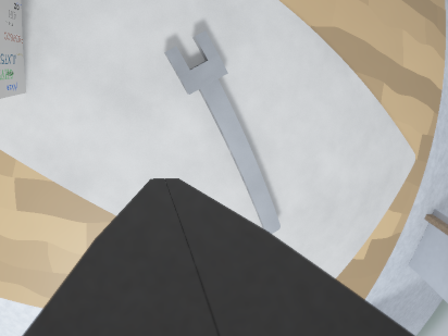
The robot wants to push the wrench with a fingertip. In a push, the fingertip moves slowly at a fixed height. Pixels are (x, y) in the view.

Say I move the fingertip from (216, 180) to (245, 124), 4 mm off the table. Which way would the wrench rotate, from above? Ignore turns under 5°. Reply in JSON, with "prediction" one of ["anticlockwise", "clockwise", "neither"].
{"prediction": "anticlockwise"}
